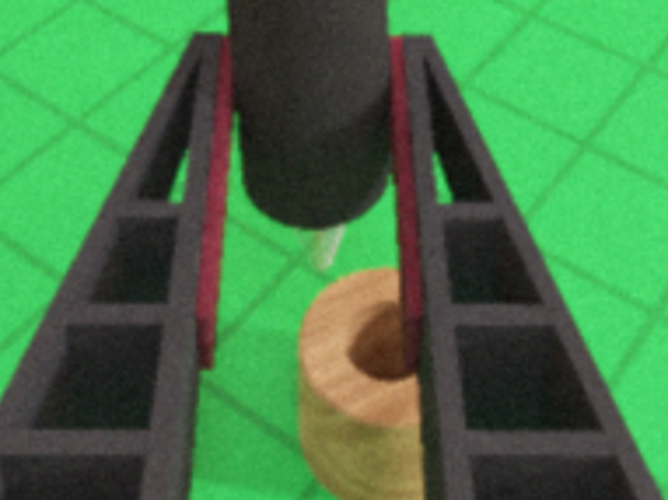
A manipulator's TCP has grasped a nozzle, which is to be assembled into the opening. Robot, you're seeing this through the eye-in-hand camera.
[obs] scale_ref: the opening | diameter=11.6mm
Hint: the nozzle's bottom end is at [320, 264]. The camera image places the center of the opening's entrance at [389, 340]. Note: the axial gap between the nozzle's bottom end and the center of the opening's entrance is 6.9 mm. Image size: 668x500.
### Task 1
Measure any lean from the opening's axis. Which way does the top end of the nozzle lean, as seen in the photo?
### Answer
Left

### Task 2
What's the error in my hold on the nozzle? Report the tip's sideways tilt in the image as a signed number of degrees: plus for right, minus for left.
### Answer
2°

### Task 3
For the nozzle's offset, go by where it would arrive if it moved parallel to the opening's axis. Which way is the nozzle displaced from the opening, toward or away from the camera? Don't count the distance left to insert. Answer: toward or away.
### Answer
away

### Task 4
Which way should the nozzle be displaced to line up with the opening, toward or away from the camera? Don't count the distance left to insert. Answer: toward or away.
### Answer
toward

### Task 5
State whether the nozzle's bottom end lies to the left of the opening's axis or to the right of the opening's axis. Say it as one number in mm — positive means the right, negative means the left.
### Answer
-8.7

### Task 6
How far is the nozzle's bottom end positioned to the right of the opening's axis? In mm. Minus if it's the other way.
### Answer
-8.7
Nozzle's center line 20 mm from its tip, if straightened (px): [321, 147]
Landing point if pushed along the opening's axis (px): [320, 301]
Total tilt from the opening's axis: 2 deg
